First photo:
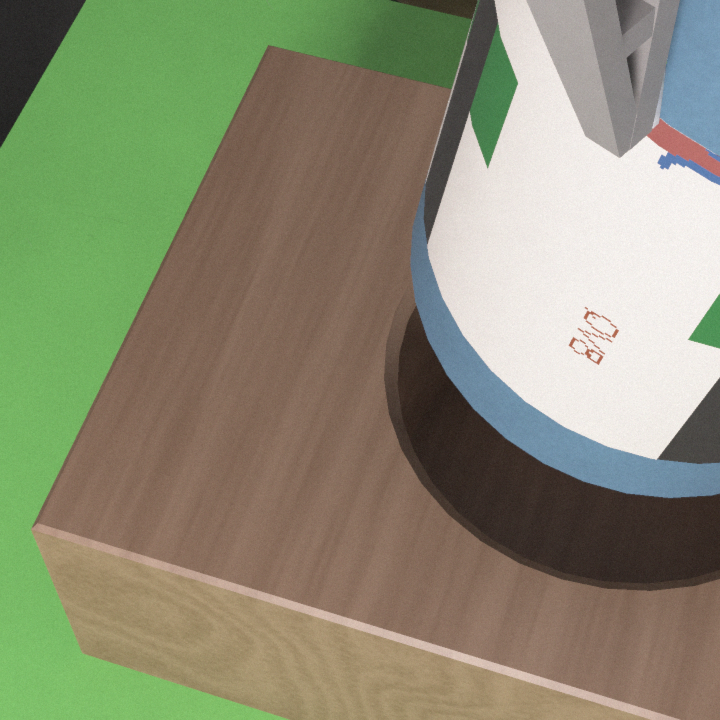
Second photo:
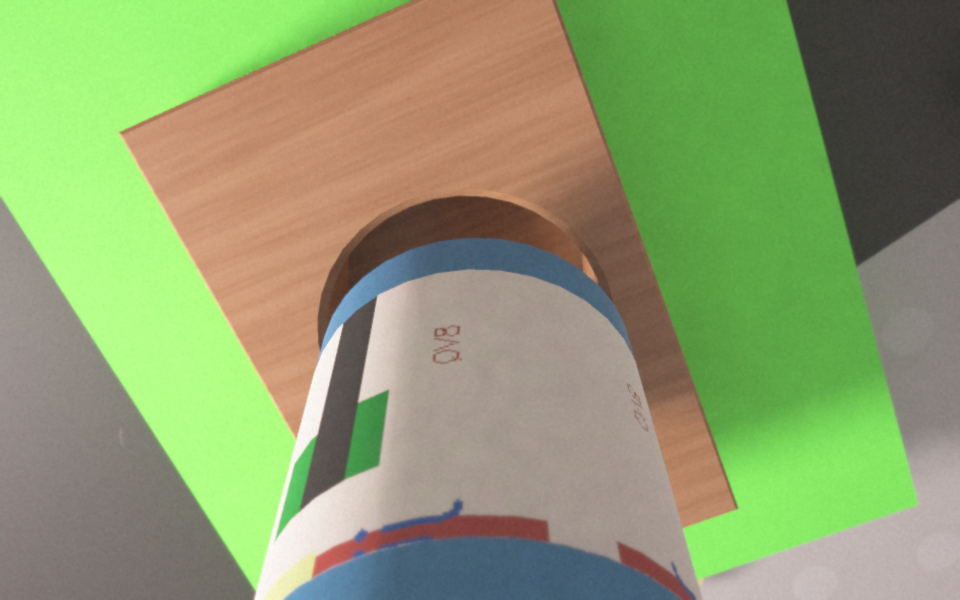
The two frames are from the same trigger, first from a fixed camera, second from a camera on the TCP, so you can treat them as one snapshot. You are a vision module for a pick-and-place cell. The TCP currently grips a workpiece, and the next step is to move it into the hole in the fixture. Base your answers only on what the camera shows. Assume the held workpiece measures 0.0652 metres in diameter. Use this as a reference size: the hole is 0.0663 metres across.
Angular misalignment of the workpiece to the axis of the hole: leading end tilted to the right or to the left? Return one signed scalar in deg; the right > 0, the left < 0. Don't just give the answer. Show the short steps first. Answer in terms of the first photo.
Leading end at (642, 279)
30 mm back along its center line: (709, 165)
If it were straight, that would be at (674, 137)
The difference has a component of 40.5 px to the right
At about 8.34 px/mm, that's 40.5 / 8.34 = 4.9 mm
Its tail end leans asin(4.9 / 30) = 9° that way, so its leading end points to the left
Answer: -9
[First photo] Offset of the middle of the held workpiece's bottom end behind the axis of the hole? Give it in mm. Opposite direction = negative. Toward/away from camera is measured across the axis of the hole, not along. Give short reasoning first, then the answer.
The first photo: leading end at (642, 279), hole at (622, 371)
The second photo: leading end at (476, 369), hole at (466, 334)
Let g be the gap along the axis, d the offset away from the first photo's camera, and s the offset to the right in the first photo
s ≈ 0.0 mm
In the first photo it looks 13.0 mm out along the axis: 0.54 g + 0.84 d = 13.0
In the second photo it looks 7.4 mm out along the axis: 0.4 g - 0.39 d + 0.83 s = 7.4
Solving: g = 20.6 mm, d = 2.2 mm
Answer: 2.2
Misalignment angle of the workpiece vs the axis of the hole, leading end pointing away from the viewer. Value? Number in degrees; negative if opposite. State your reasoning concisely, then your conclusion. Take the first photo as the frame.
Leading end at (642, 279)
30 mm back along its center line: (709, 165)
If it were straight, that would be at (674, 137)
The difference has a component of 17.0 px toward the viewer
At about 6.32 px/mm, that's 17.0 / 6.32 = 2.7 mm
Its tail end leans asin(2.7 / 30) = 5° that way, so its leading end points away from the viewer
Answer: 5
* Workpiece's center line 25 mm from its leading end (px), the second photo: (477, 449)
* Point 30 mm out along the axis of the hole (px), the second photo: (467, 394)
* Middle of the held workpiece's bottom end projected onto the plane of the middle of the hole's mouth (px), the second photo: (475, 330)
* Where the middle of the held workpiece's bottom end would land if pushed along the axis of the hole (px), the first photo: (624, 359)
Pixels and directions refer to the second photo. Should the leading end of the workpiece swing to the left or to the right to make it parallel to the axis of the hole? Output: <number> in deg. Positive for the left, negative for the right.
1
